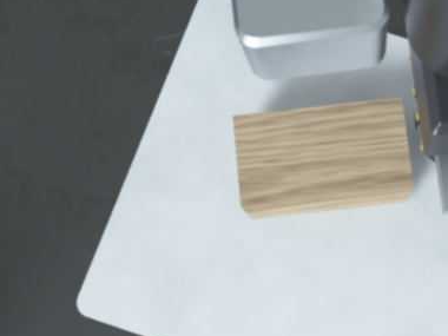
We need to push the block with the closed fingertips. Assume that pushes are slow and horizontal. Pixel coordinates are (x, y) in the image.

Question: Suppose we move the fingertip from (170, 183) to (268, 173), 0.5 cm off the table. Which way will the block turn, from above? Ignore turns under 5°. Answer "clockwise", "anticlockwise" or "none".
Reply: none
